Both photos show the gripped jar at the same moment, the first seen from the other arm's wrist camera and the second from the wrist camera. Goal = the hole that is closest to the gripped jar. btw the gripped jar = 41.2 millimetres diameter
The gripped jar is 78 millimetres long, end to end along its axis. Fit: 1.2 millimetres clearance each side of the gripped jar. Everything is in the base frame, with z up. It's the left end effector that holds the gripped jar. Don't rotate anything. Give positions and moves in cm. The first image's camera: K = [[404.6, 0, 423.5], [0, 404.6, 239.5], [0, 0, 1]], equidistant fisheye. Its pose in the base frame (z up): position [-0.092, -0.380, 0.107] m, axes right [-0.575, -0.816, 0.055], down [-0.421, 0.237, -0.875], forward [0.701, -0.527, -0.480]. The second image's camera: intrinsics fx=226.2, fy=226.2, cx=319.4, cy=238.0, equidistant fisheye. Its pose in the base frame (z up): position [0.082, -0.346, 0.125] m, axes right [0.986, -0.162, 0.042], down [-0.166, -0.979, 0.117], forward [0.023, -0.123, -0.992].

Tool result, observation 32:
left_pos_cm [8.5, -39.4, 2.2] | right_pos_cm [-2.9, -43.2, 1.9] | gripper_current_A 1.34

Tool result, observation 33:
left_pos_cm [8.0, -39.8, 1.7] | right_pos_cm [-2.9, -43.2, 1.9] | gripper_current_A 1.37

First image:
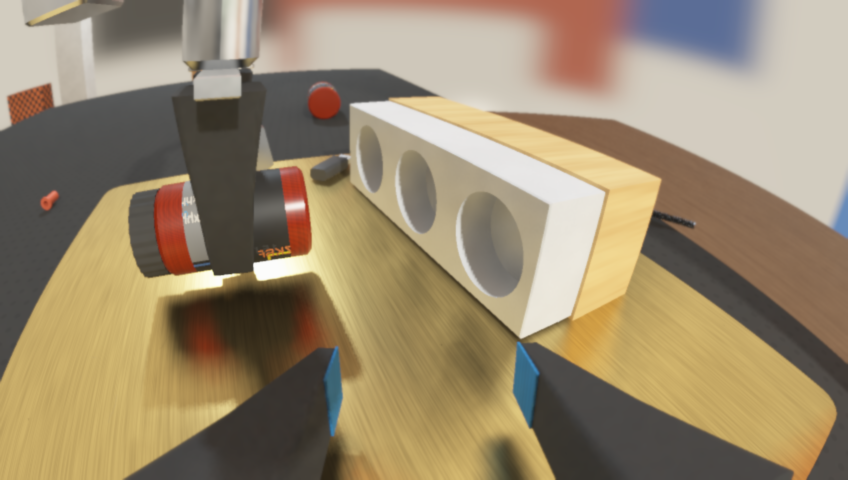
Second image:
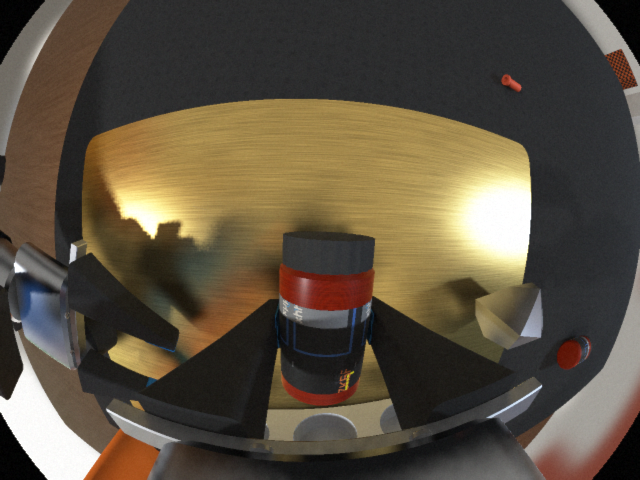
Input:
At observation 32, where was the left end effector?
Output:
[8.5, -39.4, 2.2]
